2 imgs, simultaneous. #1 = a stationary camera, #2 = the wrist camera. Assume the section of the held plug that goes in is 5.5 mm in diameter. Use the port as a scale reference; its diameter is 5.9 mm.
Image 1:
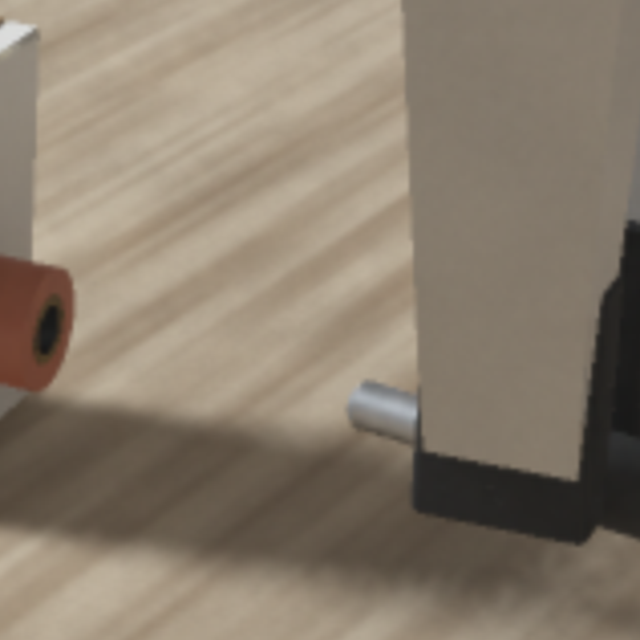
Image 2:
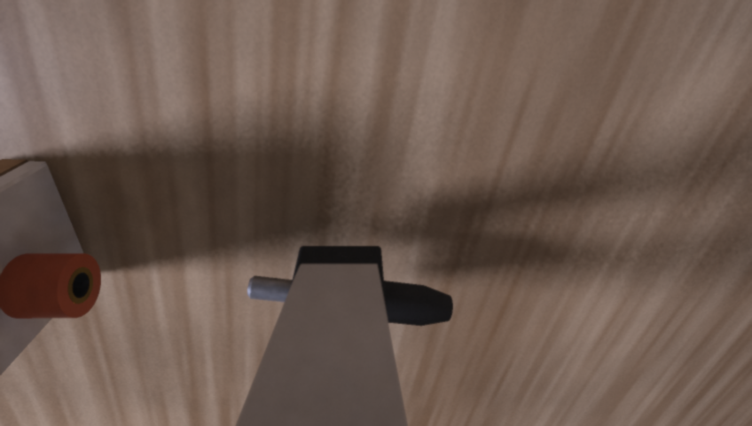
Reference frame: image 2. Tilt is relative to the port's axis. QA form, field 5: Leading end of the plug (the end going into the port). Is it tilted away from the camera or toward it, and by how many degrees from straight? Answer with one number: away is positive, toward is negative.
-6.2°
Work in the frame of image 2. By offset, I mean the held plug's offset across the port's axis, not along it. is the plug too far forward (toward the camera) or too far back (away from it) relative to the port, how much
too far back, 1 mm
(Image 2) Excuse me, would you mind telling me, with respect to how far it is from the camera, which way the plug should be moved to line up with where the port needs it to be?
Nearer the camera
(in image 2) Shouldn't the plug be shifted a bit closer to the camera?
Yes
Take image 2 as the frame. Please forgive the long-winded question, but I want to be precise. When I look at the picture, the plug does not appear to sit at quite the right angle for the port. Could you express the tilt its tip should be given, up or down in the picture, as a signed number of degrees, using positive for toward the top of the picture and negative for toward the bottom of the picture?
-6.5°
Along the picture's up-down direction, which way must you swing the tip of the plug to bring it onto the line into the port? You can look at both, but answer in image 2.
Downward
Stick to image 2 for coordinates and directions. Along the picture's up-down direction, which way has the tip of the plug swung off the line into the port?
Upward
